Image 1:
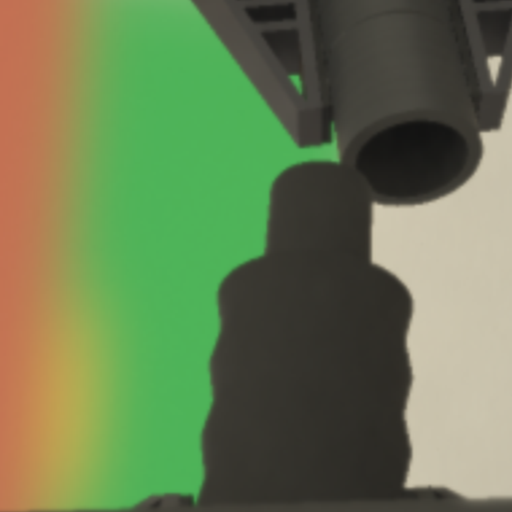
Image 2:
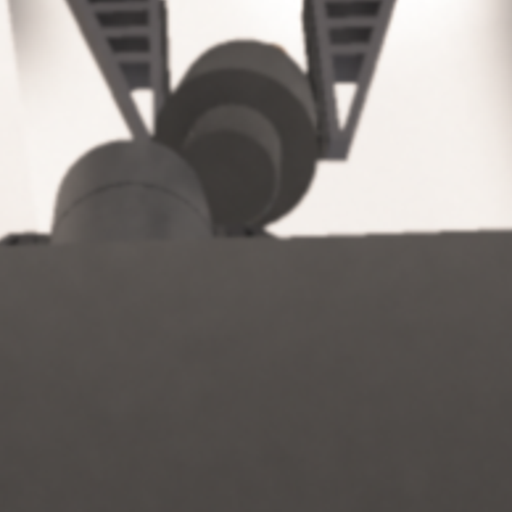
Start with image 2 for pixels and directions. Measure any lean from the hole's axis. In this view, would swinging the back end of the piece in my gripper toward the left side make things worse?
No

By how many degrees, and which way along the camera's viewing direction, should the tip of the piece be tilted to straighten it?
5° away from the camera

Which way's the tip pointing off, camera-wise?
Toward the camera.

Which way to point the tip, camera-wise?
Away from the camera.

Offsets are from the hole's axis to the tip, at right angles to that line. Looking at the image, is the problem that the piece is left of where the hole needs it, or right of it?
It's right of it.
